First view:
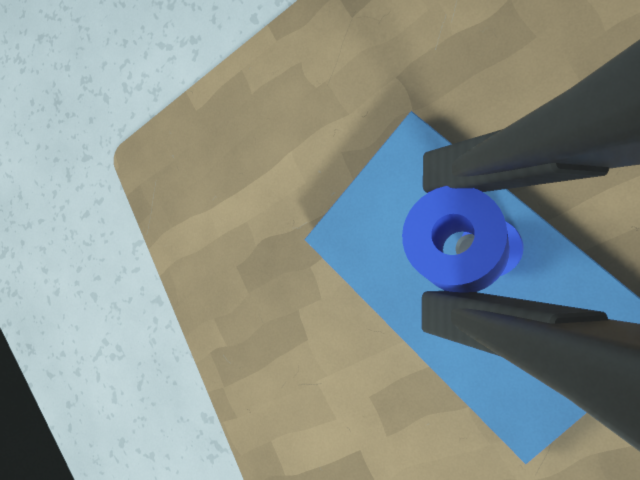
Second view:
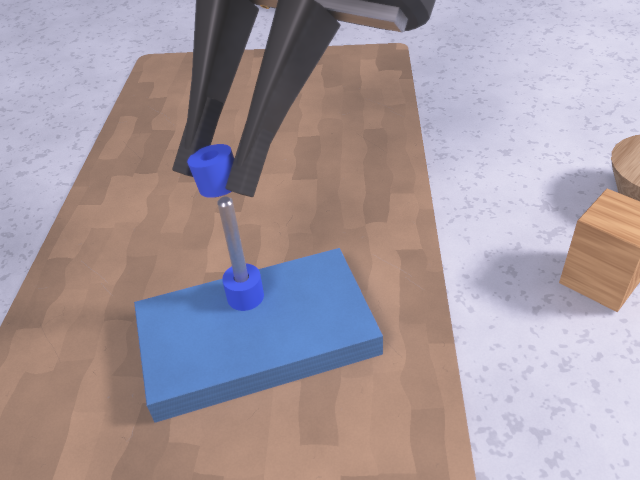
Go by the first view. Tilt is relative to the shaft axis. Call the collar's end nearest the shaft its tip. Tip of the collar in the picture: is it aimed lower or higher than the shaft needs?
lower
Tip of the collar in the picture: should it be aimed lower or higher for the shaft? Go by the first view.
higher
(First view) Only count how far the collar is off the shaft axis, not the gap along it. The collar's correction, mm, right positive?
0.6 mm
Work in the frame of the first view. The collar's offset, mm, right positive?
-0.6 mm
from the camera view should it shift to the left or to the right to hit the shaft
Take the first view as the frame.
to the right
